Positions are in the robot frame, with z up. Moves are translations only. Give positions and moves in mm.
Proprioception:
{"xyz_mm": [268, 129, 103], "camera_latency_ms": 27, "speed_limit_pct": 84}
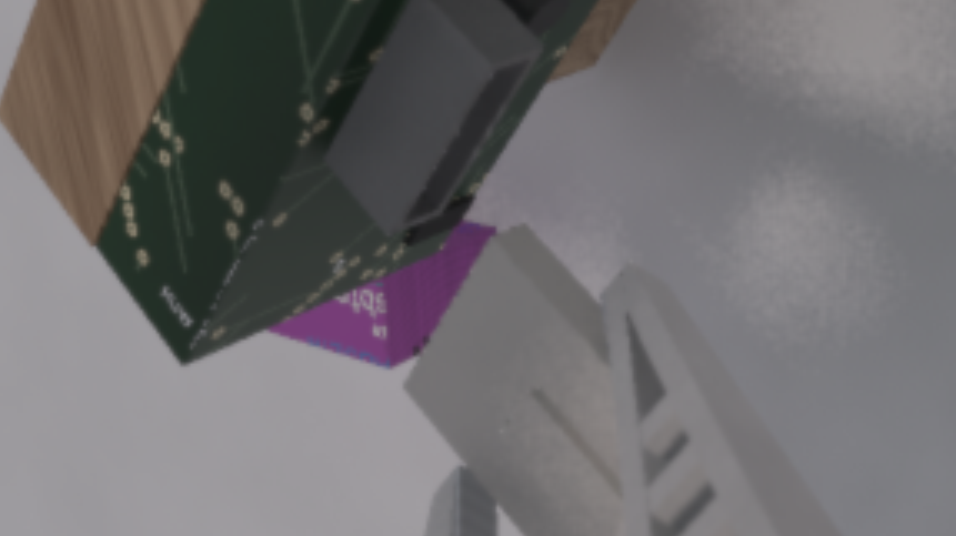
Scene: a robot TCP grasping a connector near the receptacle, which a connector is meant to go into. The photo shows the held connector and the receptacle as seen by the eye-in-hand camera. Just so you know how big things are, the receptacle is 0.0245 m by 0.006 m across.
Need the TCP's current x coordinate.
268
